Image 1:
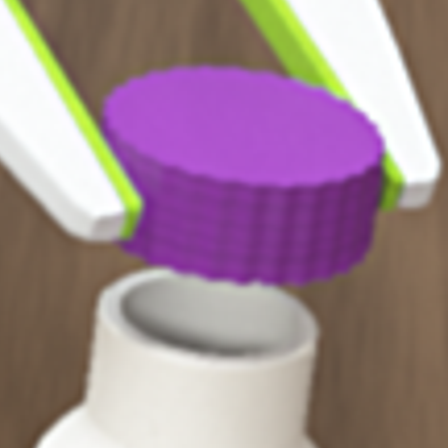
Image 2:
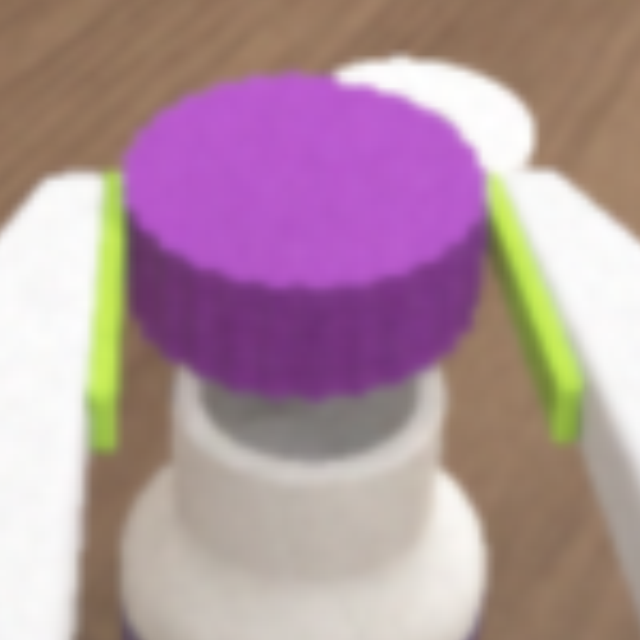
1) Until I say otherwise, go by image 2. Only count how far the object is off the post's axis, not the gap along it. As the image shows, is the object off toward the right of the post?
No
